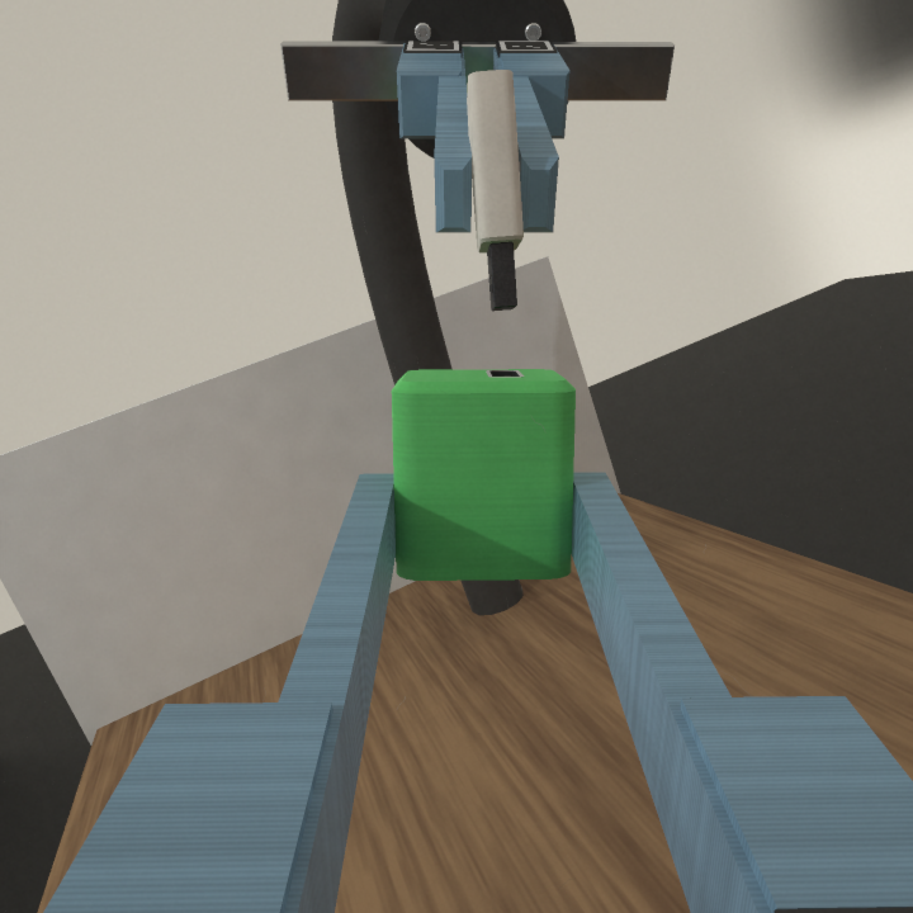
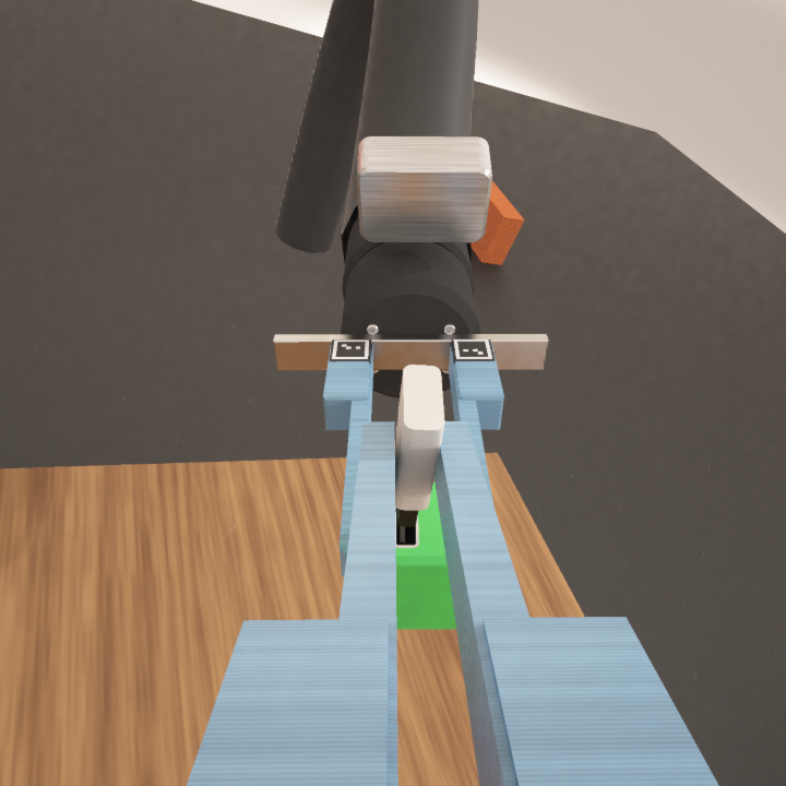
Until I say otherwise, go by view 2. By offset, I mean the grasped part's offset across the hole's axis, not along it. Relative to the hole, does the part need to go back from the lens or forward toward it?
Back from the lens, 3.0 mm.

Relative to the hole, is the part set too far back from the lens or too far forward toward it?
Too far forward toward the lens, 3.0 mm.

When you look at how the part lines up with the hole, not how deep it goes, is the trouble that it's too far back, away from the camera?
No

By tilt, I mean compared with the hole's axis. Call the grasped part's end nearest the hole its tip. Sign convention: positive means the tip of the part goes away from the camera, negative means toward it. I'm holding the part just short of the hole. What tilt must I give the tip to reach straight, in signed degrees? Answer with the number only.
-3

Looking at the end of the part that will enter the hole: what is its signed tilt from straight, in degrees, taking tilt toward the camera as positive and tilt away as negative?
-3°

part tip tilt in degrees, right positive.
-4
